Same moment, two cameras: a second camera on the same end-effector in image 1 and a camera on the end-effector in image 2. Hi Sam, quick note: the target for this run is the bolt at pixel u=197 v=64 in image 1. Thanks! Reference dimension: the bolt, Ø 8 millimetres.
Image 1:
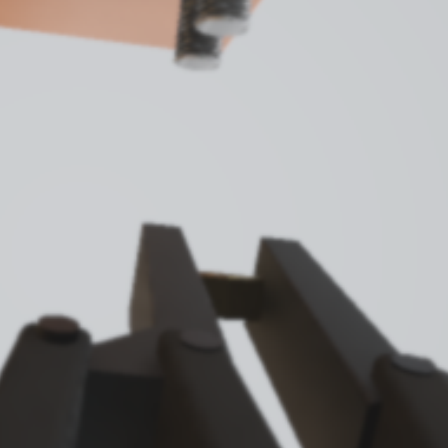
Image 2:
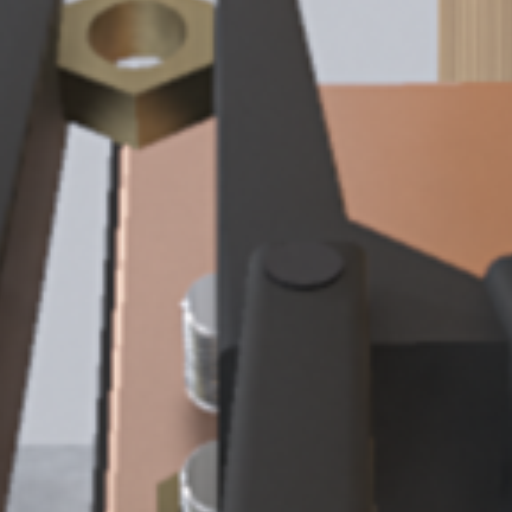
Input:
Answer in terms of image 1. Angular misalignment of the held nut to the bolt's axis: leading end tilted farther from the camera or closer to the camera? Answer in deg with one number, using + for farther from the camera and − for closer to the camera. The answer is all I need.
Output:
-5
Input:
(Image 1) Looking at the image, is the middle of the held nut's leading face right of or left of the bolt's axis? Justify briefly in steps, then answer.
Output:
Leading end at [219, 273], bolt at [197, 64]
Gap along the axis ≈ 33.3 mm
Pushed straight on, it lands at [240, 68]
Its miss has a component of 43.4 px right
Scale that way ≈ 6.23 px/mm
Offset = 43.4 / 6.23 = 7.0 mm
Answer: right
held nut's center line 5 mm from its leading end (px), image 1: [216, 304]
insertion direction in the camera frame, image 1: [0.11, -0.99, 0.07]
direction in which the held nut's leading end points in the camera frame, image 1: [0.10, -0.99, -0.02]
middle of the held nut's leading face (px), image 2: [141, 91]
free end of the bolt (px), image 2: [222, 302]
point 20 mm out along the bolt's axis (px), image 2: [222, 178]
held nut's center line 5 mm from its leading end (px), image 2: [138, 48]
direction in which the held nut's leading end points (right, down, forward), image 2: [-0.02, 0.76, 0.65]
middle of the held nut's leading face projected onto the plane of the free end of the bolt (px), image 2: [152, 309]
